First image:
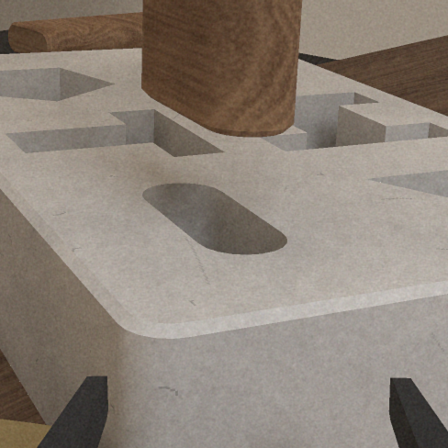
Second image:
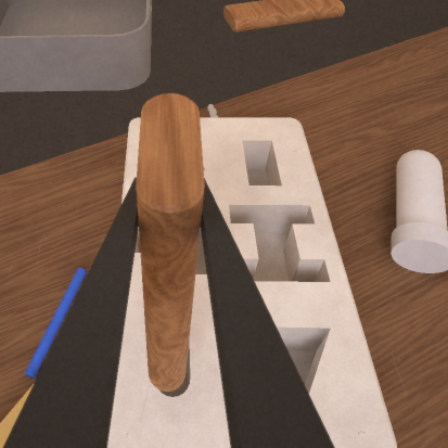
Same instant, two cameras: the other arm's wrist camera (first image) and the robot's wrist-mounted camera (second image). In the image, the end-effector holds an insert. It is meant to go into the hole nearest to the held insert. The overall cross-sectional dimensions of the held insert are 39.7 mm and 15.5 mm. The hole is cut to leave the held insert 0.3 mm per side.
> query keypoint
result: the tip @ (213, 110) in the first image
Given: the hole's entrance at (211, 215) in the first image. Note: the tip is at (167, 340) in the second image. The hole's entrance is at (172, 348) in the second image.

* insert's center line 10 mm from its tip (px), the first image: (215, 51)
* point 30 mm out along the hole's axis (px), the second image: (172, 321)
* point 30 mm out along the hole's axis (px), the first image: (217, 49)
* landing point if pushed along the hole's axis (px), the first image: (208, 224)
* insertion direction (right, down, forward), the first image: [-0.04, 0.93, 0.36]

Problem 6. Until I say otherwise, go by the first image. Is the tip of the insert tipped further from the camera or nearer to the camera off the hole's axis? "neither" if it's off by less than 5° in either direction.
neither

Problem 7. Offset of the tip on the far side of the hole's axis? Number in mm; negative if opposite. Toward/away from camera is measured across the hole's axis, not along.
-4.8

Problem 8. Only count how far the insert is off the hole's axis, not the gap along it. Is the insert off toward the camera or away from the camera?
toward the camera

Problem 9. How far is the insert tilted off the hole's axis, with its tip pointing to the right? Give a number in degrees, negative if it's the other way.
-0.2
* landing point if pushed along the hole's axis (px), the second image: (167, 357)
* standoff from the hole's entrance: 20.5 mm
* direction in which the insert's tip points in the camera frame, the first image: [-0.04, 0.94, 0.34]

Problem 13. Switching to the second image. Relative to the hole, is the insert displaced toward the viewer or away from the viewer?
Toward the viewer

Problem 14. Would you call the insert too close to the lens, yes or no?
Yes
